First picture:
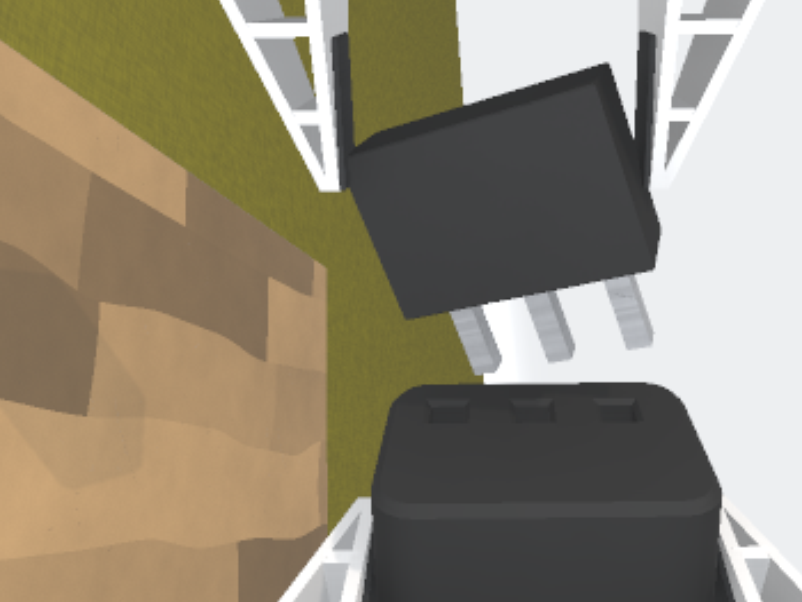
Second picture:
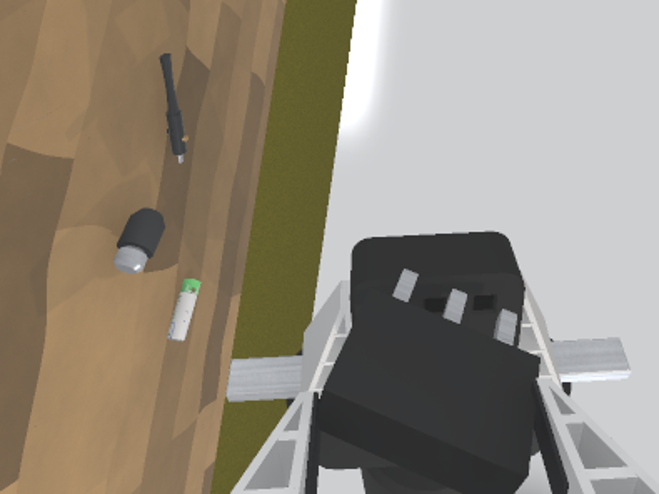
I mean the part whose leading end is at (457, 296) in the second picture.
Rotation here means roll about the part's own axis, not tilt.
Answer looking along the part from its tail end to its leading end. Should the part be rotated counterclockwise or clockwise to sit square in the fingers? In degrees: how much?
16 deg counterclockwise
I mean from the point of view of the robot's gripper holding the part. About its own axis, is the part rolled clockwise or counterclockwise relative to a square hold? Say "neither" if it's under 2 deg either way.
clockwise
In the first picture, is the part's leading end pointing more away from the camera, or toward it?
away
